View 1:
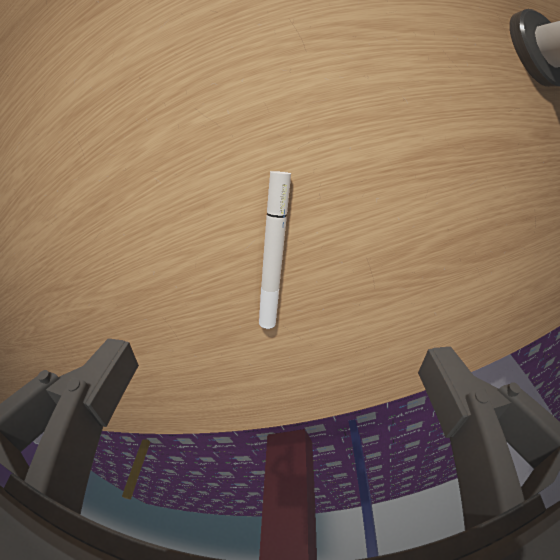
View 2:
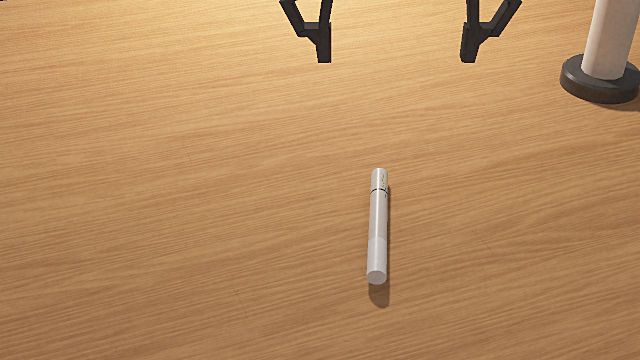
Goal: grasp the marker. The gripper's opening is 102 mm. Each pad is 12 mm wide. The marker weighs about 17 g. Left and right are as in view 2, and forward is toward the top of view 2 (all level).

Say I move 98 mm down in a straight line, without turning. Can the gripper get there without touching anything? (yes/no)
yes
